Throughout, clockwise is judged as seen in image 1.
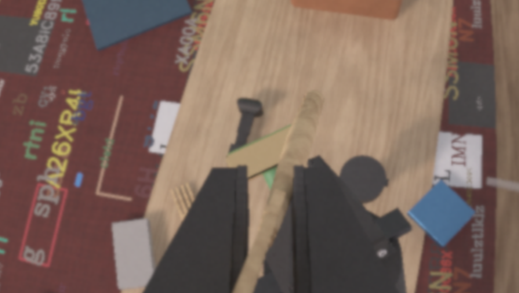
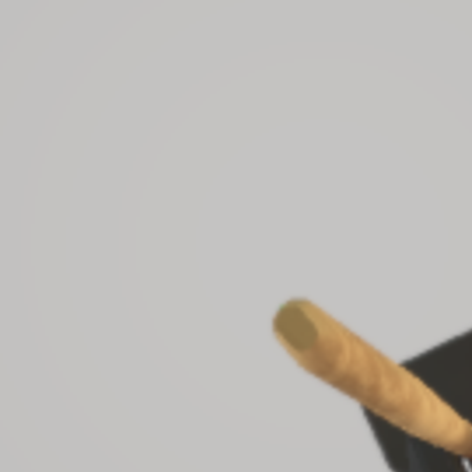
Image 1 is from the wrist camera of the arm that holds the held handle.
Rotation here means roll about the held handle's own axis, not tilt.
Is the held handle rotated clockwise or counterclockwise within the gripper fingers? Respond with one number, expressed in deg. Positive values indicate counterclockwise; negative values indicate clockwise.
-16.1
